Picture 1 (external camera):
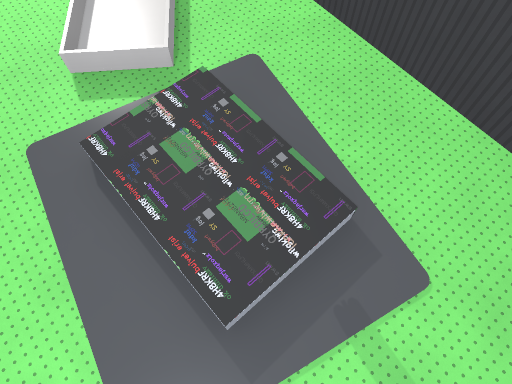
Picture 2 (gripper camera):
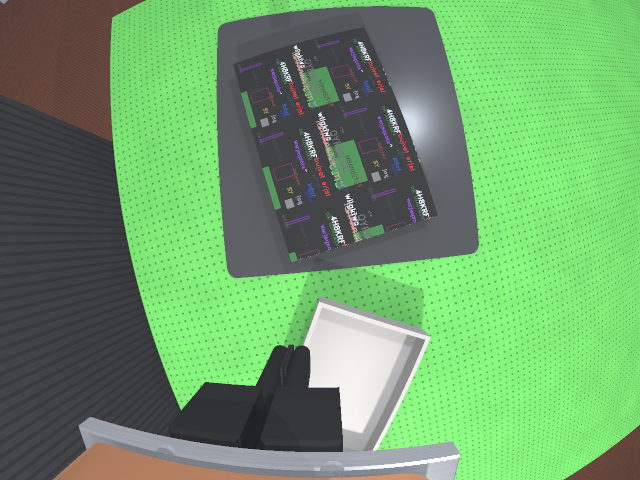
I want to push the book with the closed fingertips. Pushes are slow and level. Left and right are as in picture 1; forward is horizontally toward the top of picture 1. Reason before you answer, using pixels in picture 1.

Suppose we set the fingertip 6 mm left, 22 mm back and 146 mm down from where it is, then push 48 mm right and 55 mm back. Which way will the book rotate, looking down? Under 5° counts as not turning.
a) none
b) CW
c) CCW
Center of mass: (213, 179)
Path: (170, 68) to (216, 112)
Looking along the push, its line passes 44 mm left of the center of mass.
Pushing on the left turns it clockwise.
Answer: b
